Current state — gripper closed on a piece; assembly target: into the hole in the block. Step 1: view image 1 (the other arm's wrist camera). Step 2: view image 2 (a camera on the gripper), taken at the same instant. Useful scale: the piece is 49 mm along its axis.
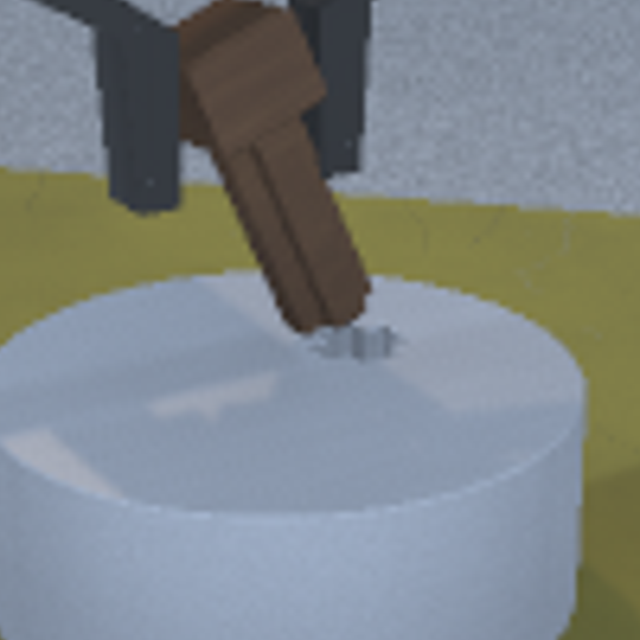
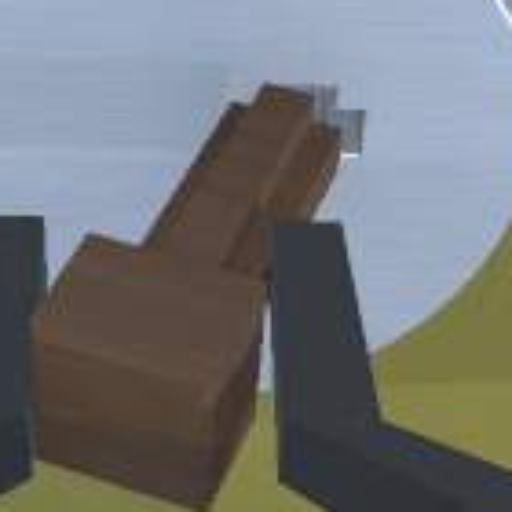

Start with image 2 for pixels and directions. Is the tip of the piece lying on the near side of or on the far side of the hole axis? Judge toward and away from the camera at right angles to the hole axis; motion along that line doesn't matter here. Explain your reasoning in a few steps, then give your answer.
Image 2: tip at (287, 132), hole at (302, 133)
Image 1: tip at (331, 312), hole at (356, 341)
Let g be the gap along the axis, d the offset away from image 2's camera, and s the offset to the right in image 2
s ≈ -1.8 mm
In image 2 it looks -0.2 mm out along the axis: 0.66 g + 0.75 d + 0.01 s = -0.2
In image 1 it looks 4.4 mm out along the axis: 0.92 g - 0.3 d + 0.25 s = 4.4
Solving: g = 4.0 mm, d = -3.8 mm
=> Near side
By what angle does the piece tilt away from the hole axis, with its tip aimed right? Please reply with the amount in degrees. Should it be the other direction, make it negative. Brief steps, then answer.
Tip at (287, 132)
30 mm back along its center line: (191, 297)
If it were straight, that would be at (300, 331)
The difference has a component of 106.1 px left
At about 10.08 px/mm, that's 106.1 / 10.08 = 10.5 mm
Its back end leans asin(10.5 / 30) = 20° that way, so its tip points right
=> 20
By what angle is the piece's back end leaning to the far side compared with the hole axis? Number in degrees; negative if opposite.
-8
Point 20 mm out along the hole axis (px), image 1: (357, 215)
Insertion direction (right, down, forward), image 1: [0.01, 0.96, 0.26]
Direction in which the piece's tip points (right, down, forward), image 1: [0.37, 0.86, 0.35]
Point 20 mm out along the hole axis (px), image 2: (312, 256)
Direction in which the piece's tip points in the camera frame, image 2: [0.37, -0.61, 0.70]
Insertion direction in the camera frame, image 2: [0.01, -0.72, 0.69]
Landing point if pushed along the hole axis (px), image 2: (285, 109)
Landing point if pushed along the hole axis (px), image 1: (331, 337)
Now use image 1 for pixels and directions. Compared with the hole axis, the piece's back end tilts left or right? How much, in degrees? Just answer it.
21° left
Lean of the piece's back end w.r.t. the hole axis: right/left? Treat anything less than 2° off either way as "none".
Left
